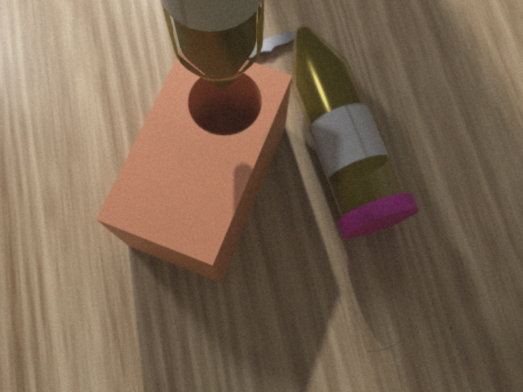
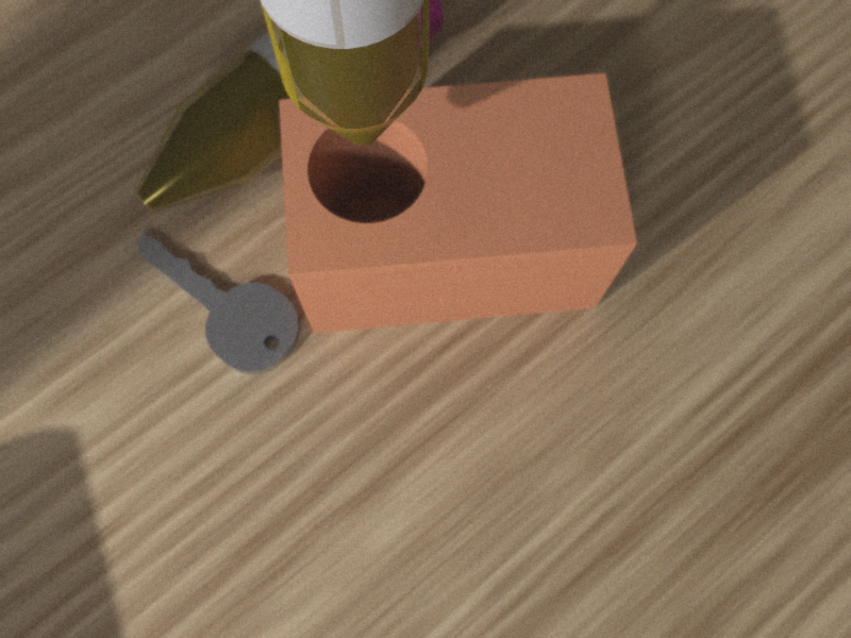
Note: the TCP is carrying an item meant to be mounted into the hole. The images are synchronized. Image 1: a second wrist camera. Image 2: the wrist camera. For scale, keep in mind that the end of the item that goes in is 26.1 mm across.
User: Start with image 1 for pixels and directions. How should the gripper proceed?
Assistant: It's lined up and straight, so slide it straight in.
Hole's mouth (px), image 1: (224, 101)
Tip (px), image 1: (222, 79)
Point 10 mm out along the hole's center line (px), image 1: (223, 87)
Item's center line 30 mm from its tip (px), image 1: (216, 24)
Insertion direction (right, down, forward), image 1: [-0.01, 0.29, 0.96]
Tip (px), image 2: (363, 131)
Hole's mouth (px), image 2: (367, 167)
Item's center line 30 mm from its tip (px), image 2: (351, 40)
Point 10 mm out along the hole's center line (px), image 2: (364, 145)
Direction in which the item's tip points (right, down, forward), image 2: [-0.01, 0.30, 0.95]
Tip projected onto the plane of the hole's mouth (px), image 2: (367, 167)
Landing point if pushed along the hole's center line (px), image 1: (225, 101)
